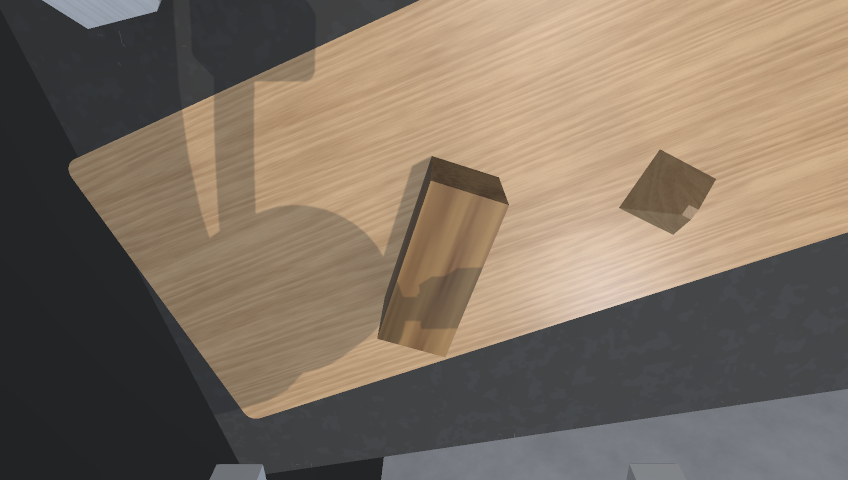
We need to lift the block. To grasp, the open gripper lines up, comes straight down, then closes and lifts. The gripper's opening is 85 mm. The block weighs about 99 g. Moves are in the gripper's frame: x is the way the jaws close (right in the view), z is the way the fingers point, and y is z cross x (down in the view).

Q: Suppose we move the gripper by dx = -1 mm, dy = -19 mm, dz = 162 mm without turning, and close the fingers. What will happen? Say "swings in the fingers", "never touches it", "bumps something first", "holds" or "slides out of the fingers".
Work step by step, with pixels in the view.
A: Open fingertips: (355, 187) and (519, 184)
Their height above the table: 23 mm
Way in: clear.
The fingers overlap it by 20 mm from their tips.
Width at the pads: 41 mm
Once gripped, the pads press on it about 5° from head-on.
Weight: about 99 g
Center of mass: (438, 257), 44 mm horizontally from the middle of where it's gripped
The pads can hold that.
Answer: holds

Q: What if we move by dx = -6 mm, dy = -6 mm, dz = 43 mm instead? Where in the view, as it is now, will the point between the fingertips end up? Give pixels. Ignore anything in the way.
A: (423, 346)
